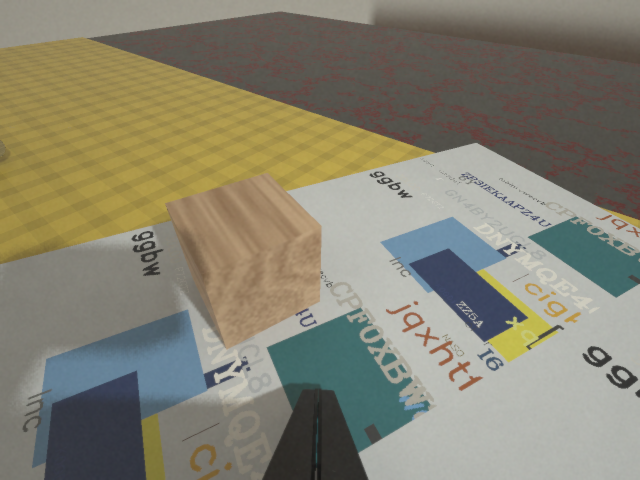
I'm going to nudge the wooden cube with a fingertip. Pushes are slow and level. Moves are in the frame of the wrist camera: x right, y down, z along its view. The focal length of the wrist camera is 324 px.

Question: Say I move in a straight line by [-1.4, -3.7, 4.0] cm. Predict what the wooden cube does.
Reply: It slides, and turns counterclockwise by about 30° (seen from above).
